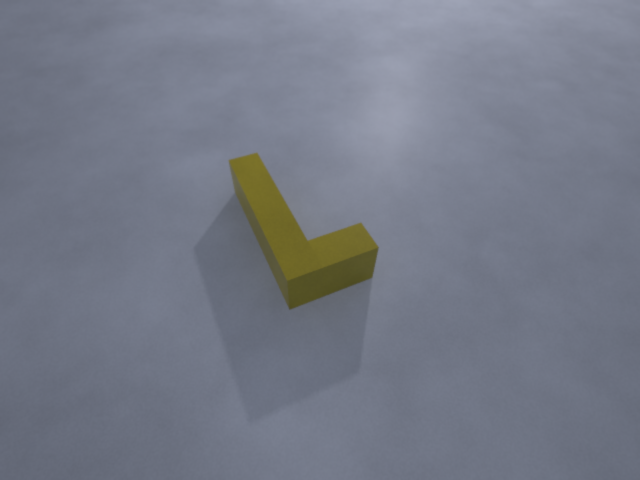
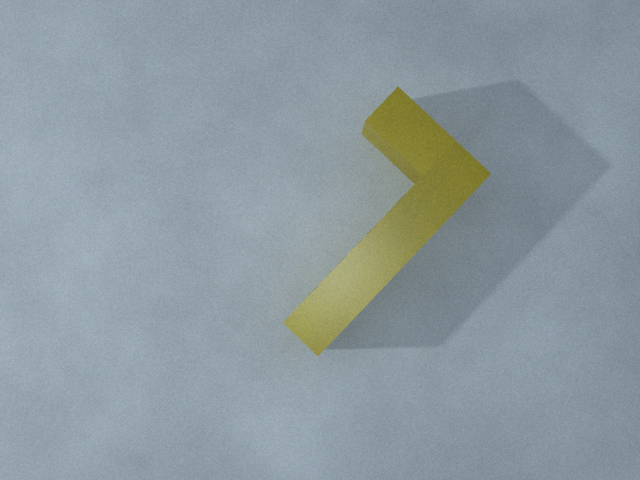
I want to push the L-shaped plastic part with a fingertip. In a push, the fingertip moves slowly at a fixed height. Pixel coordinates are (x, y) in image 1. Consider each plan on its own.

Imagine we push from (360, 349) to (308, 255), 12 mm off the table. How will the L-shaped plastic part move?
It slides along with almost no turn.

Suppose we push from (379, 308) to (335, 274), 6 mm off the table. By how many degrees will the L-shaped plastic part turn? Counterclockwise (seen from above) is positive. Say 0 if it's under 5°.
0

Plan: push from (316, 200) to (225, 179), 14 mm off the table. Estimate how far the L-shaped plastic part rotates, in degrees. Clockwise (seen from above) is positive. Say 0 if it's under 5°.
-26

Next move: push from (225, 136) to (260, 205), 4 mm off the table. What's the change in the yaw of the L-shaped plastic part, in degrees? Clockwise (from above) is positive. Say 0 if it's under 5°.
0
